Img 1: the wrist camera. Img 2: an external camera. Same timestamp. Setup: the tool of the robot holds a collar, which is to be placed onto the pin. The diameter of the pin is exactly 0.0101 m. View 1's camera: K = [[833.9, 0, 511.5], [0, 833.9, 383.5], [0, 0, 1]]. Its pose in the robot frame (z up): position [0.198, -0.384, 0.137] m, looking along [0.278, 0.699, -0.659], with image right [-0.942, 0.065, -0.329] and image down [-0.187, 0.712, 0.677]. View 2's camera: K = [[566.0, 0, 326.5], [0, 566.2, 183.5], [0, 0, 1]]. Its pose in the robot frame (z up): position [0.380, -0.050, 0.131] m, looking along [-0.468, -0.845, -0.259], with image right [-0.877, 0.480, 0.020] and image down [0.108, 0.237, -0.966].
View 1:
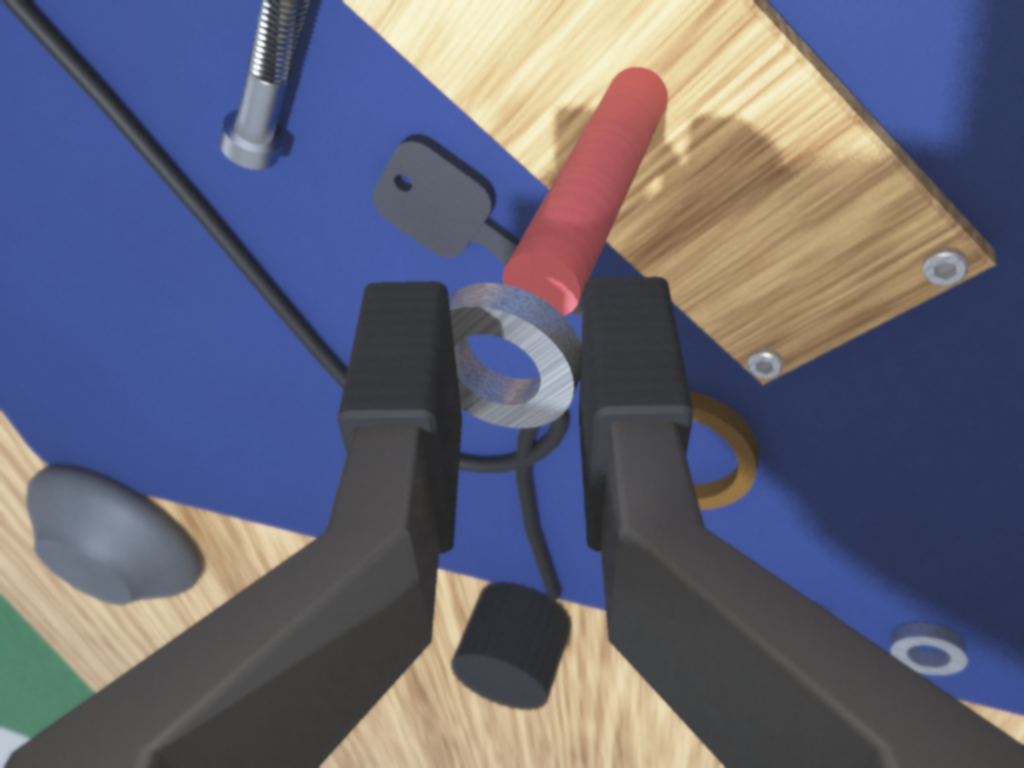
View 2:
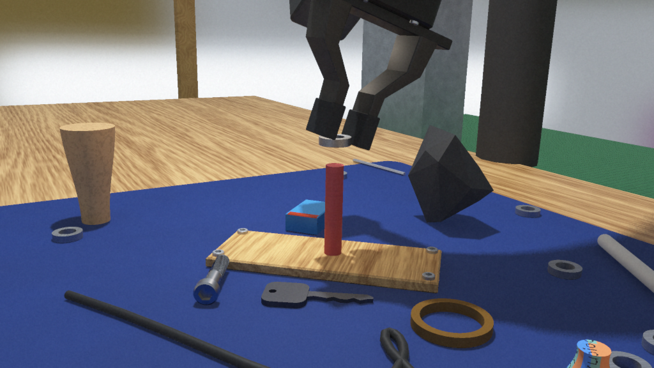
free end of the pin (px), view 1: [541, 286]
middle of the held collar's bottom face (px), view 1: [509, 345]
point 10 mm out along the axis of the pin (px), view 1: [515, 337]
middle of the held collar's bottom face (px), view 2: [334, 144]
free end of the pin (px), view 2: [334, 165]
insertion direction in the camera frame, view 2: [-0.02, 0.97, 0.26]
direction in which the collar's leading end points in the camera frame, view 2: [-0.02, 0.97, 0.25]
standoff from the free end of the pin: 11.6 mm
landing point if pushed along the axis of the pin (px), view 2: [334, 164]
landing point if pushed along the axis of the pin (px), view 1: [539, 285]
